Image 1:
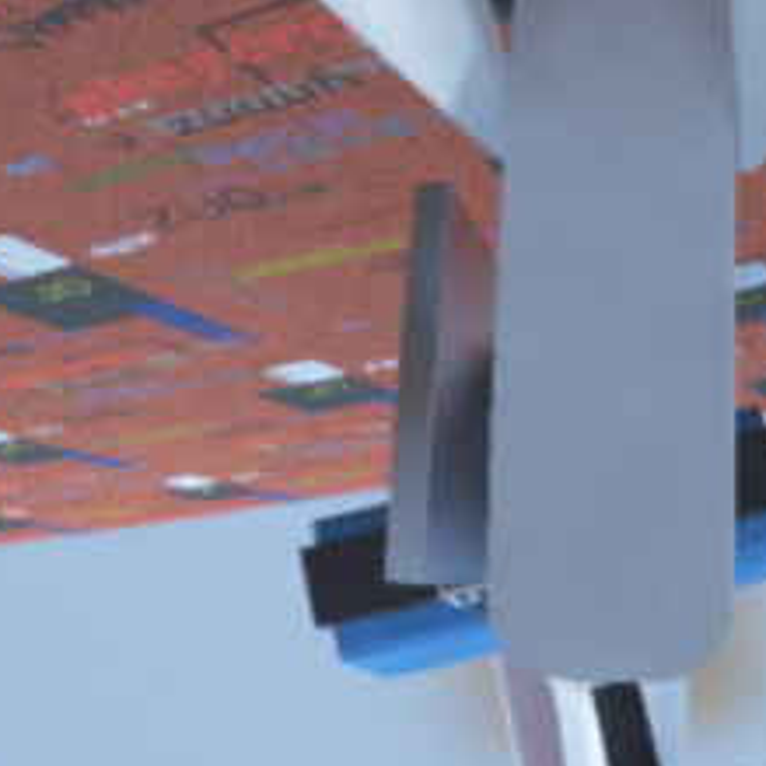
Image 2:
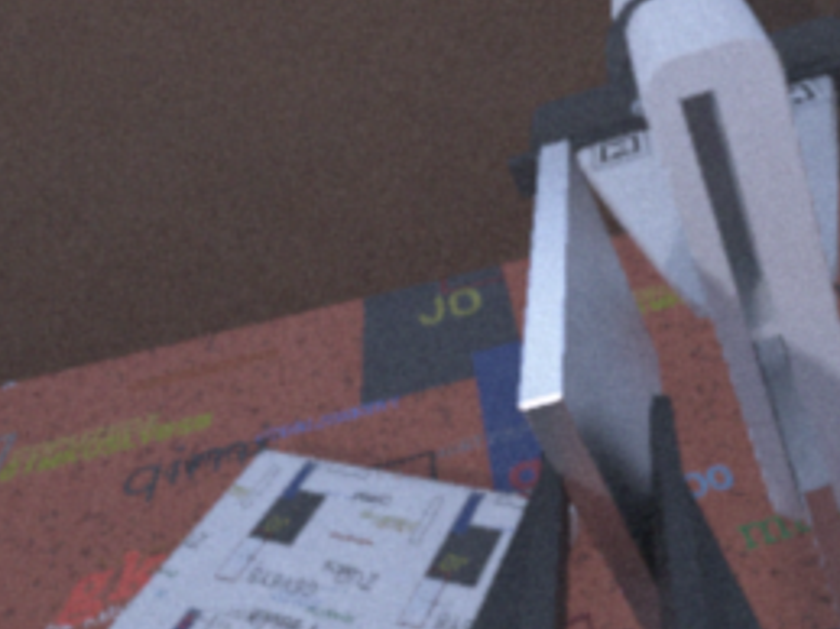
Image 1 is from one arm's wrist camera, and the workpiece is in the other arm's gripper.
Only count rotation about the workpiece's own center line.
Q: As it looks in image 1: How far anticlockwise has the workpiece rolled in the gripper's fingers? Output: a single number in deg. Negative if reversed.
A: -18.1
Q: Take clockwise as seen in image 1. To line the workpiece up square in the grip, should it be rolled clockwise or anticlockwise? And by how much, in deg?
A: 18.1° anticlockwise
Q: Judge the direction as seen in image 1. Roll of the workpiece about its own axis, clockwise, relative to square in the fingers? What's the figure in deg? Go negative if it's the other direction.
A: +18.1
